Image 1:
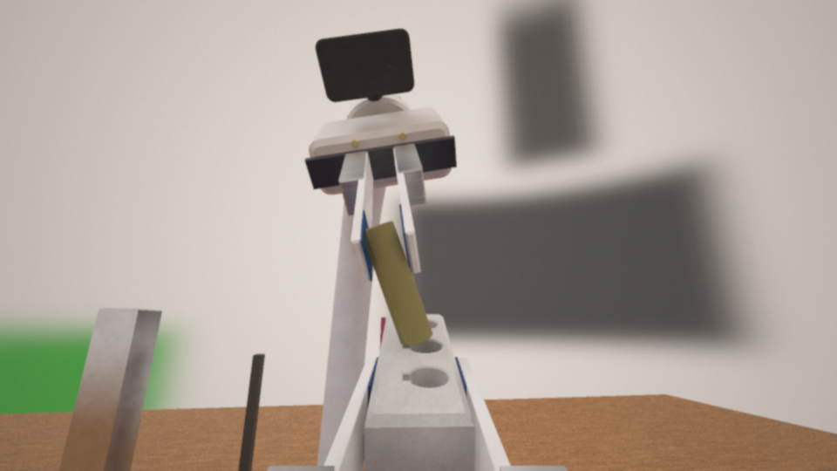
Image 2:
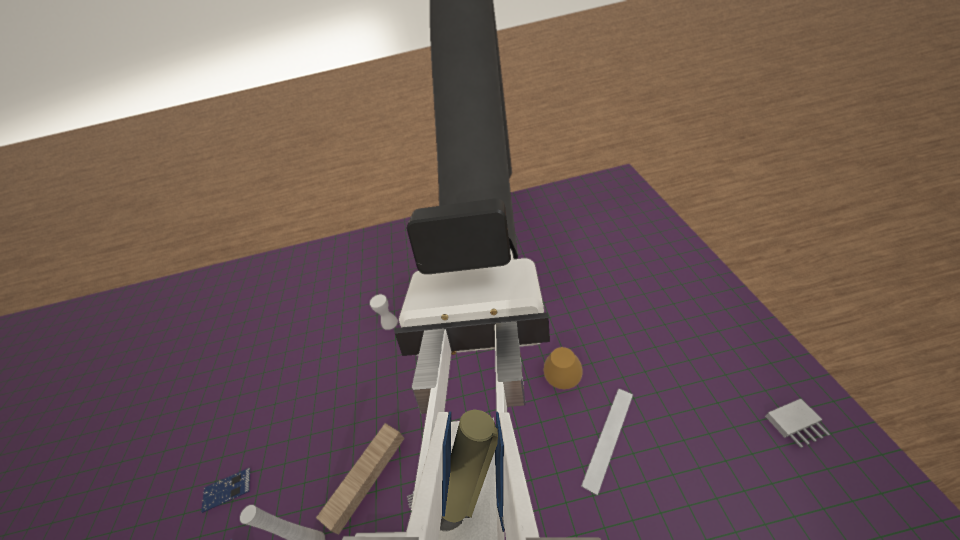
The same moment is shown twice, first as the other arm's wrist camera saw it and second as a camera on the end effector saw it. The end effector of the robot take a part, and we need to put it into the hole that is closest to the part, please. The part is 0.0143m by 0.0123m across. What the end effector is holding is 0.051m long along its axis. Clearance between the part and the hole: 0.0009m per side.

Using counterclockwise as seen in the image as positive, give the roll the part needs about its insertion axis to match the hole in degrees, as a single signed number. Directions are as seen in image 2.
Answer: 15.3
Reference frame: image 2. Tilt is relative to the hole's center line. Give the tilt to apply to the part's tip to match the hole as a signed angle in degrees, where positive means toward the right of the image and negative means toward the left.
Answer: +16.7°
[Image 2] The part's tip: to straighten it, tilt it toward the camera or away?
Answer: Toward, by 11.5°.
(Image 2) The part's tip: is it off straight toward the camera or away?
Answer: Away, by 11.5°.
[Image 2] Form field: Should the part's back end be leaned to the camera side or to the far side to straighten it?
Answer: The back end should be leaned 11.5° to the far side.
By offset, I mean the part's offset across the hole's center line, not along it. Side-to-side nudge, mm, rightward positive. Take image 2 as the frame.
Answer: -2.4 mm
